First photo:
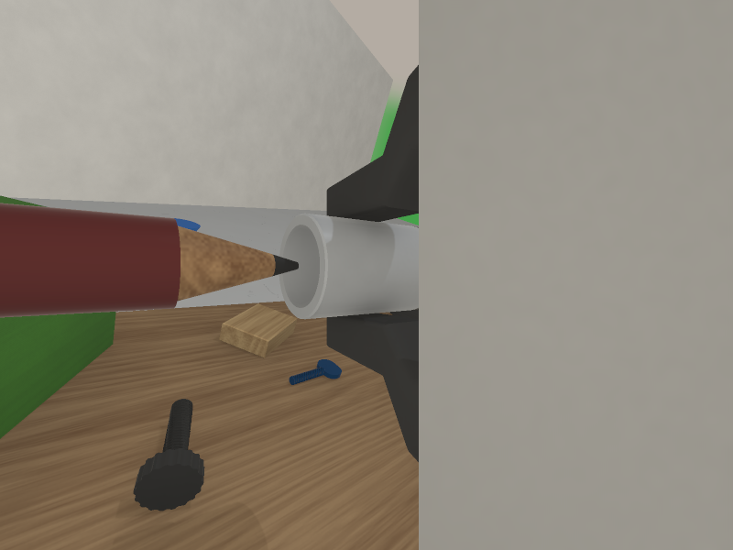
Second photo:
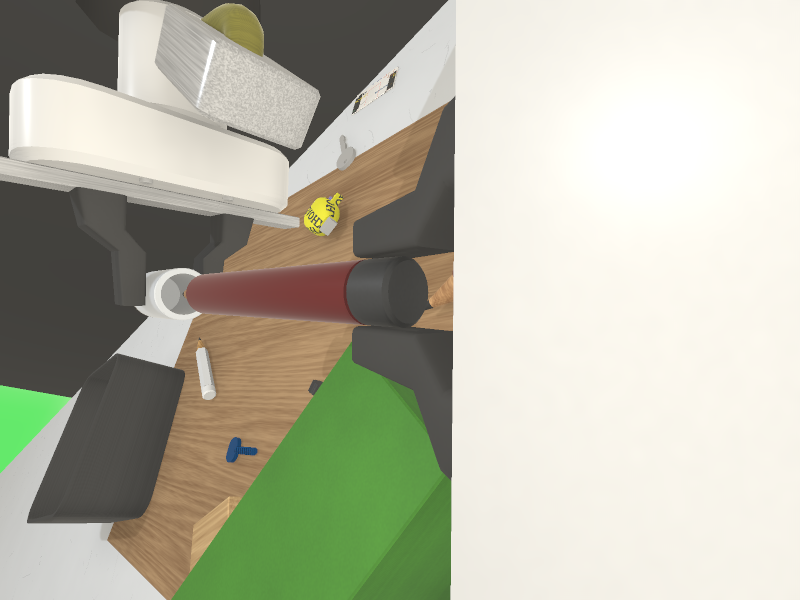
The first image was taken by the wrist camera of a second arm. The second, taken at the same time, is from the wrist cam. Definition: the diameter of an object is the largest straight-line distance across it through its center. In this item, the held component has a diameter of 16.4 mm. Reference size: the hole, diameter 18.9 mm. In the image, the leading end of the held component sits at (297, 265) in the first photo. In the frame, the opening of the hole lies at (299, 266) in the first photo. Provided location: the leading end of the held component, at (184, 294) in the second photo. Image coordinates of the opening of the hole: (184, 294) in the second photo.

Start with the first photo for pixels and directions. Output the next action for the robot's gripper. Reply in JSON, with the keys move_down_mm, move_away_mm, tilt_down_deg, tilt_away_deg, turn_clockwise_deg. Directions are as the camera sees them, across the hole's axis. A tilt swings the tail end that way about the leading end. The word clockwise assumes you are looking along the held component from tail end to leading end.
{"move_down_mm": 0.1, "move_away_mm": 0.0, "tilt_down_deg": 0, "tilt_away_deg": 0, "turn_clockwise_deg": 0}
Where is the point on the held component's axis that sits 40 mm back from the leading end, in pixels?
(61, 261)
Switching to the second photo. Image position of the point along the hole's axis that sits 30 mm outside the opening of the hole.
(212, 293)
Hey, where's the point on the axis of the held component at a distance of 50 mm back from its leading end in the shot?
(236, 293)
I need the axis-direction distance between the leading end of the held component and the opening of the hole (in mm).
0.5 mm
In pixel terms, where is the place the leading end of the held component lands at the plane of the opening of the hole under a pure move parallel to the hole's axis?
(183, 294)
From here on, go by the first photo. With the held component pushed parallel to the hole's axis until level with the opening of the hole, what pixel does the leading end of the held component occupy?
(299, 265)
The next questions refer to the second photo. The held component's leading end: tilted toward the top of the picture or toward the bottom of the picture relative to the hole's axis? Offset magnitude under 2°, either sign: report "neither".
neither
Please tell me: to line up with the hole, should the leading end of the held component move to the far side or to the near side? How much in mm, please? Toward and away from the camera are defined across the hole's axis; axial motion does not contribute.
Far side, 0.1 mm
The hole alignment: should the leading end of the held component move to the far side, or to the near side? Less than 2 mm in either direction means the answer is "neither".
neither
